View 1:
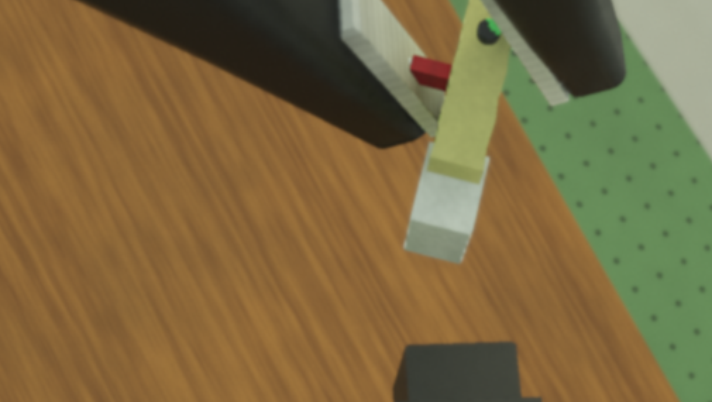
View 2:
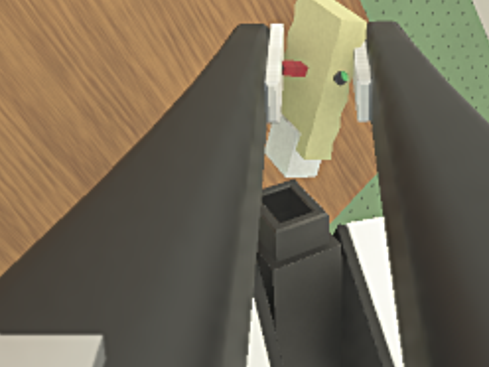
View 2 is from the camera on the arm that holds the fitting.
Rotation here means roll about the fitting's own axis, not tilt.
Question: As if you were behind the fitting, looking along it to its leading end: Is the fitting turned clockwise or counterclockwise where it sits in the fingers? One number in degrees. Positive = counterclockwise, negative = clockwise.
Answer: 29.7

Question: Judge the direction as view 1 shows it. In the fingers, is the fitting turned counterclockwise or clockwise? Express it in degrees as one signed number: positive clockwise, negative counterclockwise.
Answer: 29.7
